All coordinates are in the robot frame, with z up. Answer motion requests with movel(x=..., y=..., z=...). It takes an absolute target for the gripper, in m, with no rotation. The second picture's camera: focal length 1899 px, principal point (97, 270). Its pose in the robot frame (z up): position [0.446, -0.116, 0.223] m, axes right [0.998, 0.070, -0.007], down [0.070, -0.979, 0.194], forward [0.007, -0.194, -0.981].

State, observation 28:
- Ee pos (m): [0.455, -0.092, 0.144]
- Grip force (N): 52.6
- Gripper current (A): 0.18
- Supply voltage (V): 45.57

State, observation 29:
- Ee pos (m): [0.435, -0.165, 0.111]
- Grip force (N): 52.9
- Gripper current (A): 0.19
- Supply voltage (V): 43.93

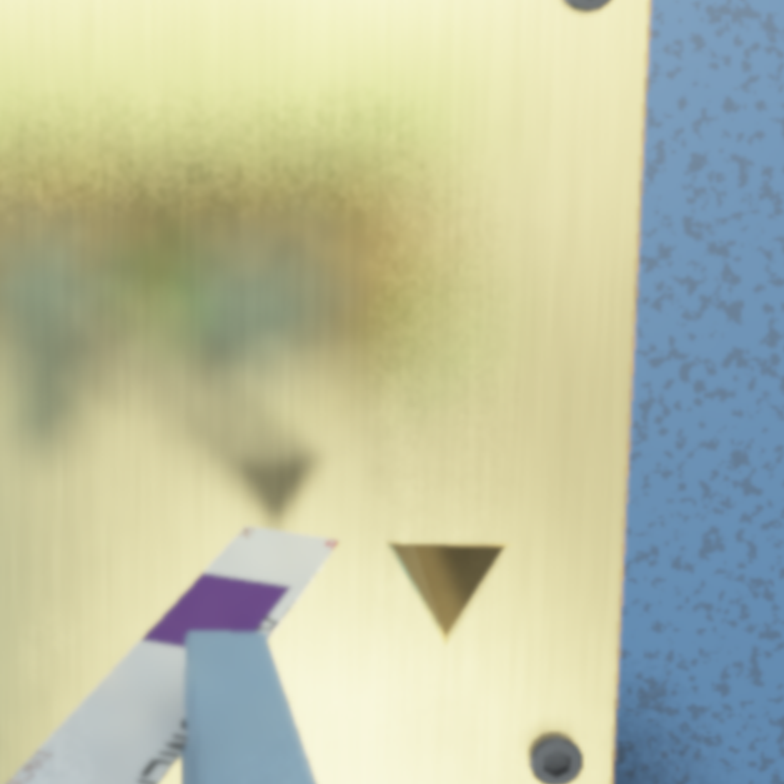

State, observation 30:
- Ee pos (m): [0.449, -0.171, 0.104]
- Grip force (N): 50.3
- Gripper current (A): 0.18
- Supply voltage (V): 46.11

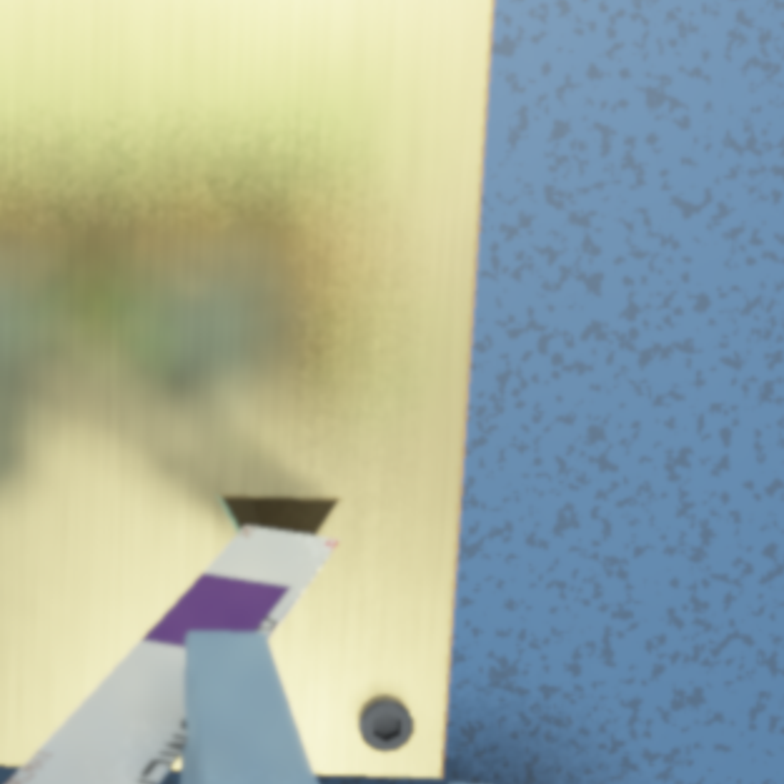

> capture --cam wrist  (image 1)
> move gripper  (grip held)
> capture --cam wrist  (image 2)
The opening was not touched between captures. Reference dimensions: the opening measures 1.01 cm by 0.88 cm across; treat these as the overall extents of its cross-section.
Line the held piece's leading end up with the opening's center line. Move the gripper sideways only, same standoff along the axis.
movel(x=0.448, y=-0.170, z=0.104)
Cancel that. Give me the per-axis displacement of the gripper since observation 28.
[-0.006, -0.079, -0.040]
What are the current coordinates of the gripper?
[0.449, -0.171, 0.104]
